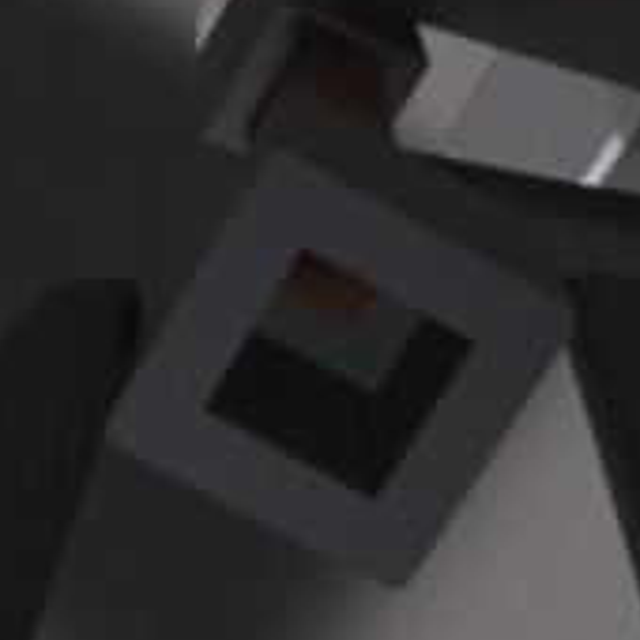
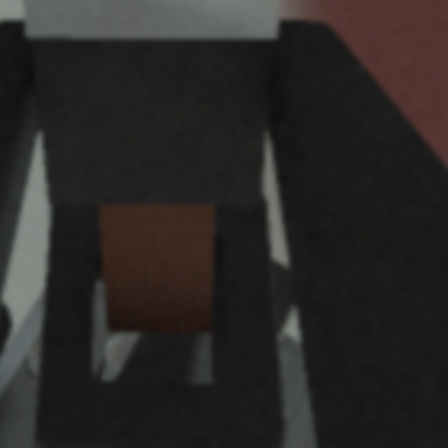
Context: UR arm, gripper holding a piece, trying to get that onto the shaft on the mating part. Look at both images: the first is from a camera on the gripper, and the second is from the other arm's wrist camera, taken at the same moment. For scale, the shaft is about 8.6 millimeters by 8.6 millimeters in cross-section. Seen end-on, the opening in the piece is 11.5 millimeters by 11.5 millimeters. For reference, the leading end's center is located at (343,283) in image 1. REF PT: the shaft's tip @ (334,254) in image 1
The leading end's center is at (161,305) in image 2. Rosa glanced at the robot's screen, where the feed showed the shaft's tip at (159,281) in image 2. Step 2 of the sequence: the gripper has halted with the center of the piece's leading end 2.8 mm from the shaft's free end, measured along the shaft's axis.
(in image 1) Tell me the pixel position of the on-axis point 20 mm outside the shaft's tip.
(364,478)

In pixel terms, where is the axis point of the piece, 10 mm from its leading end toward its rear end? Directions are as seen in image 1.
(339,362)

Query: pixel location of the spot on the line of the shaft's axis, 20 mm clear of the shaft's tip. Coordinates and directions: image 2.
(161,401)

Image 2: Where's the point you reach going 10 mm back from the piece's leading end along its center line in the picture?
(151,345)

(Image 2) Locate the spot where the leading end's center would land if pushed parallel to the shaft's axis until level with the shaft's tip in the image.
(160,286)

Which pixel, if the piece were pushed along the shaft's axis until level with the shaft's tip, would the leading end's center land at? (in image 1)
(339,258)

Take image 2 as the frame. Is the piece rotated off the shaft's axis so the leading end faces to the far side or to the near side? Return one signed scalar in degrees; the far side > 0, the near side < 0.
-10.5

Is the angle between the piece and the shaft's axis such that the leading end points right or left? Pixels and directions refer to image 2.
Right

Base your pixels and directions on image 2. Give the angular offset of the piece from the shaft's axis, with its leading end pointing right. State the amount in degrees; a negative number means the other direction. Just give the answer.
5.7

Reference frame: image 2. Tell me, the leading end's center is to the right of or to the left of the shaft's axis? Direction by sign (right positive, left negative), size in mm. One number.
0

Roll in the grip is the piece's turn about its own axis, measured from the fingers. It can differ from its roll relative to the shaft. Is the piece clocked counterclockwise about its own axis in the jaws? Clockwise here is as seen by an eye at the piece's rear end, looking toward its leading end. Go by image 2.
No

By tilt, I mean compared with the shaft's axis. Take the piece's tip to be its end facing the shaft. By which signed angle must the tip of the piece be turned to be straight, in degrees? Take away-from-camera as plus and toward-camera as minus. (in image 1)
-10.9°
